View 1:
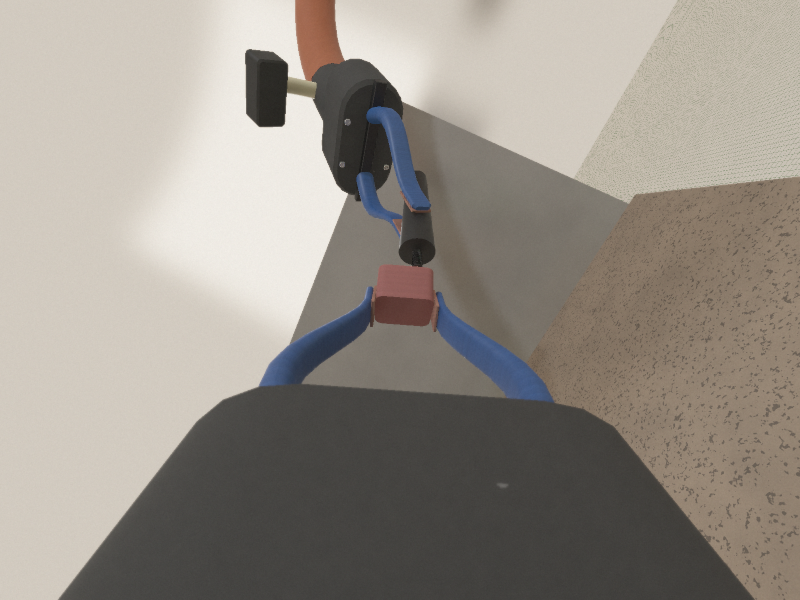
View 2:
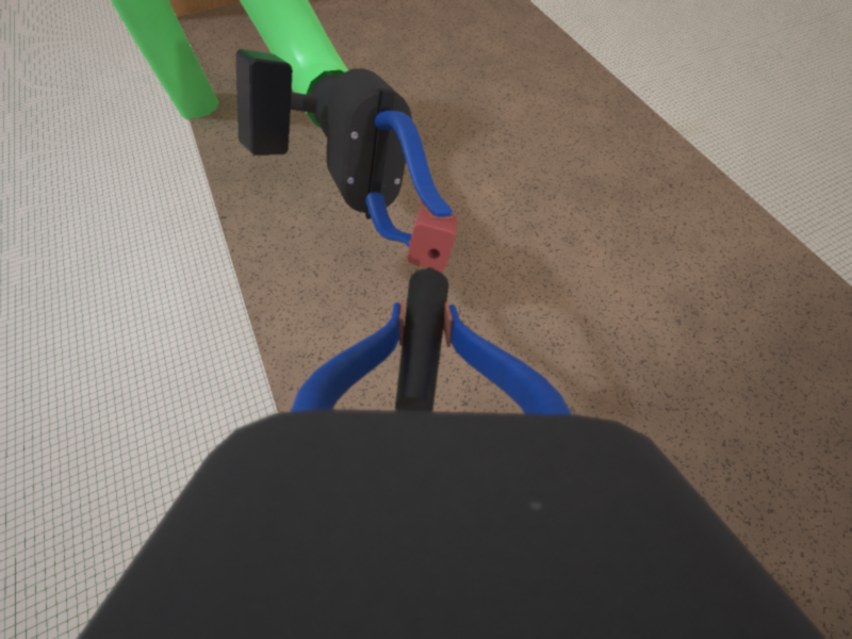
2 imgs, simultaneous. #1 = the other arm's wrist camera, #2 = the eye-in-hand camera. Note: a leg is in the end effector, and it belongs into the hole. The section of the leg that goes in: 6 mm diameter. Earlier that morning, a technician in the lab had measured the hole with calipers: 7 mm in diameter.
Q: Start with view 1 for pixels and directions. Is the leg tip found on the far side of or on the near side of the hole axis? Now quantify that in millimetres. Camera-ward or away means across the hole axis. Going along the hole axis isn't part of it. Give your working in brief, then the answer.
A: View 1: tip at (417,268), hole at (409,283)
View 2: tip at (430,271), hole at (433,253)
Let g be the gap along the axis, d the offset away from view 1's camera, and s the offset to the right in view 1
s ≈ 4.0 mm
In view 1 it looks 8.6 mm out along the axis: 0.78 g - 0.63 d + 0.01 s = 8.6
In view 2 it looks 0.2 mm across the axis (right is positive): 0.99 d - 0.14 s = 0.2
Solving: g = 11.6 mm, d = 0.8 mm
So: 0.8 mm to the far side
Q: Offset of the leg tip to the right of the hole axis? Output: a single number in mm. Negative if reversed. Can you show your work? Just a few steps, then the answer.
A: Tip at (417,268), hole at (409,283)
Gap along the axis ≈ 11.7 mm
Pushed straight in, it lands at (416,284)
Its miss has a component of 7.6 px right
Scale that way ≈ 1.88 px/mm
Offset = 7.6 / 1.88 = 4.0 mm
So: 4.0
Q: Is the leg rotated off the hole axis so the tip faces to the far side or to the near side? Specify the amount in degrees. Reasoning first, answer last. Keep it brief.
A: Tip at (417,268)
30 mm back along its center line: (416,233)
If it were straight, that would be at (417,231)
The difference has a component of 1.9 px to the far side
At about 1.23 px/mm, that's 1.9 / 1.23 = 1.5 mm
Its back end leans asin(1.5 / 30) = 3° that way, so its tip points to the near side
So: 3° to the near side
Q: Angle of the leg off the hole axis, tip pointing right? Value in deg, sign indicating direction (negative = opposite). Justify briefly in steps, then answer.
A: Tip at (417,268)
30 mm back along its center line: (416,233)
If it were straight, that would be at (417,231)
The difference has a component of 0.8 px left
At about 1.65 px/mm, that's 0.8 / 1.65 = 0.5 mm
Its back end leans asin(0.5 / 30) = 1° that way, so its tip points right
So: 1
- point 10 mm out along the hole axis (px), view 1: (409,269)
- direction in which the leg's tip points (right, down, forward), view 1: [-0.03, 0.76, -0.65]
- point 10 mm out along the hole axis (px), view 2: (431,263)
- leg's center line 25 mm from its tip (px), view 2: (426,300)
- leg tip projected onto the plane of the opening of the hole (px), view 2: (432,259)
